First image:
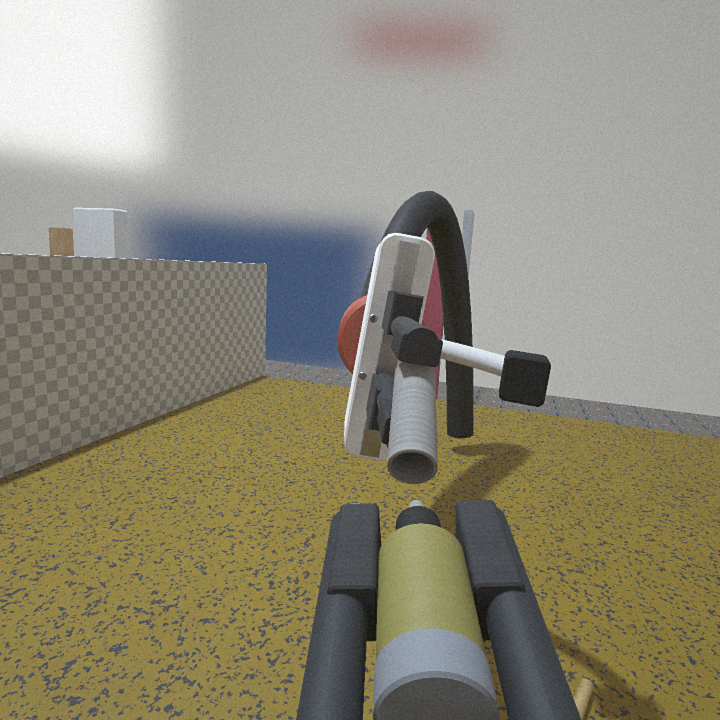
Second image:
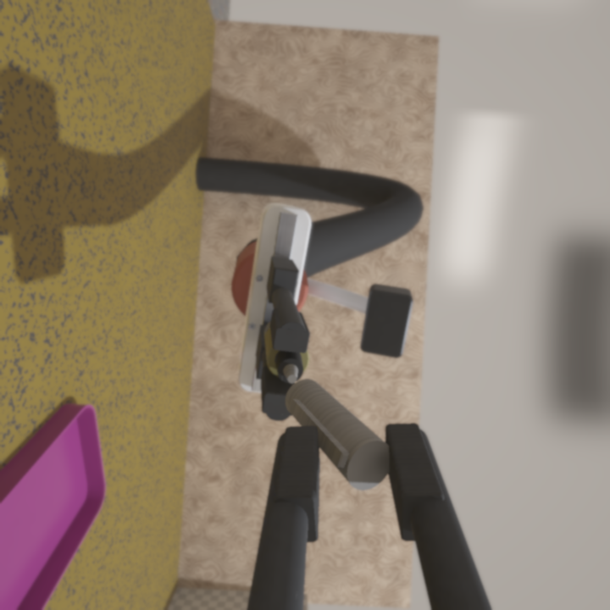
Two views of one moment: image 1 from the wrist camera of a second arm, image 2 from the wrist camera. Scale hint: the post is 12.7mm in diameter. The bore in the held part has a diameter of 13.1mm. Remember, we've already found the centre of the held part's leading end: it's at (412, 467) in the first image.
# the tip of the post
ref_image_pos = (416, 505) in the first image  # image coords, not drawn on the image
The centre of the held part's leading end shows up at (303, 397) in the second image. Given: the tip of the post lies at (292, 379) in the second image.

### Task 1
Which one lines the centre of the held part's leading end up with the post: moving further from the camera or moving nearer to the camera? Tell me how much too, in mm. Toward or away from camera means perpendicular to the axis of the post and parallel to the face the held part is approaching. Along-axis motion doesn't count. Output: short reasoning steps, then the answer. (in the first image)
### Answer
The first image: leading end at (412, 467), post at (416, 505)
The second image: leading end at (303, 397), post at (292, 379)
Let g be the gap along the axis, d the offset away from the first image's camera, and s the offset to the right in the first image
s ≈ -0.1 mm
In the first image it looks 10.9 mm out along the axis: 0.57 g - 0.82 d = 10.9
In the second image it looks 2.8 mm across the axis (right is positive): -0.92 d + 0.39 s = 2.8
Solving: g = 14.7 mm, d = -3.1 mm
So: 3.1 mm further
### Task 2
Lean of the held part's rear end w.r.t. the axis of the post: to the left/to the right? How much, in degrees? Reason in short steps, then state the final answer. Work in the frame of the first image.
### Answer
Leading end at (412, 467)
30 mm back along its center line: (414, 402)
If it were straight, that would be at (408, 423)
The difference has a component of 7.8 px to the right
At about 2.83 px/mm, that's 7.8 / 2.83 = 2.8 mm
Its rear end leans asin(2.8 / 30) = 5° that way, so its leading end points to the left
So: 5 degrees right
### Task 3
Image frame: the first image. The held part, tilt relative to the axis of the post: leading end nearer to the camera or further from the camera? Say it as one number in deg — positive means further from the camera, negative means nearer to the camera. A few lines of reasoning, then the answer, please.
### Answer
Leading end at (412, 467)
30 mm back along its center line: (414, 402)
If it were straight, that would be at (408, 423)
The difference has a component of 21.9 px nearer to the camera
At about 2.59 px/mm, that's 21.9 / 2.59 = 8.5 mm
Its rear end leans asin(8.5 / 30) = 16° that way, so its leading end points further from the camera
So: 16
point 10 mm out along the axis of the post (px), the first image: (414, 485)
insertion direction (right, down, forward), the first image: [-0.05, 0.30, -0.95]
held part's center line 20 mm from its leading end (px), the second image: (327, 421)
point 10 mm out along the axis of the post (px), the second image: (294, 390)
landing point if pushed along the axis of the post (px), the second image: (299, 380)
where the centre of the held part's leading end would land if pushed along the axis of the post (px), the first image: (414, 496)
